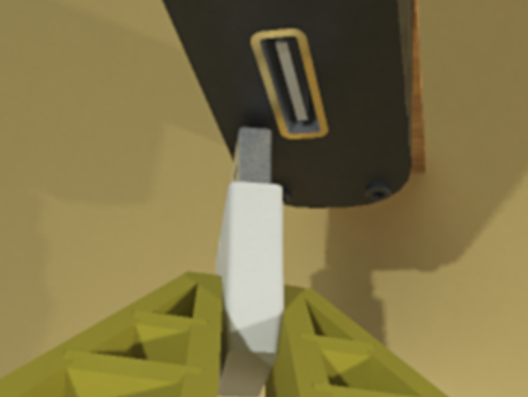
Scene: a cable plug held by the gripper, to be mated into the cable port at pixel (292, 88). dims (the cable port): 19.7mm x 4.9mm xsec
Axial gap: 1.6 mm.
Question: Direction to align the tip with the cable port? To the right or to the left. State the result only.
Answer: right
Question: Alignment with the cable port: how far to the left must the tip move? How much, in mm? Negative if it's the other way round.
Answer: -5.2
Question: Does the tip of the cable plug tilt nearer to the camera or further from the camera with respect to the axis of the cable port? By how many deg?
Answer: further, 1.4 deg
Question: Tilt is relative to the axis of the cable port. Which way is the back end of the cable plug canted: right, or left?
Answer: It's canted right.
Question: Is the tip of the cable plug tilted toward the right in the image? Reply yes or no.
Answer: no
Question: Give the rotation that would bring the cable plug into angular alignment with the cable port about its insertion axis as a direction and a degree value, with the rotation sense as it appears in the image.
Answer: anticlockwise 20.6 deg
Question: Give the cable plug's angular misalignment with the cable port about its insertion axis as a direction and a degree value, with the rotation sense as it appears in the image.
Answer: clockwise 20.6 deg
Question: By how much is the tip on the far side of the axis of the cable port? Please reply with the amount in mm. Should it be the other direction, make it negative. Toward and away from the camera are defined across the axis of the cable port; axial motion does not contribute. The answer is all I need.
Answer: +17.2
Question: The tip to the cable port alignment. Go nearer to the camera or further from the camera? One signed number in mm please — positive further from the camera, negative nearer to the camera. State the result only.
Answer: -17.2
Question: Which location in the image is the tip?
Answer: [247, 166]
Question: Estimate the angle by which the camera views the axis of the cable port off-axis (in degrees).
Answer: 50.2 deg
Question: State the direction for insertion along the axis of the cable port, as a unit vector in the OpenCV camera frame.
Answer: [0.10, -0.90, 0.42]
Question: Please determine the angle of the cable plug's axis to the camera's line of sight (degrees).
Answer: 54.8 deg
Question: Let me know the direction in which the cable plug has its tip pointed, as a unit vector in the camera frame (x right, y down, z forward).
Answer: [0.01, -0.90, 0.44]
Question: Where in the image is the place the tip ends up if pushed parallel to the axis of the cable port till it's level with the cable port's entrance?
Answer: [248, 157]
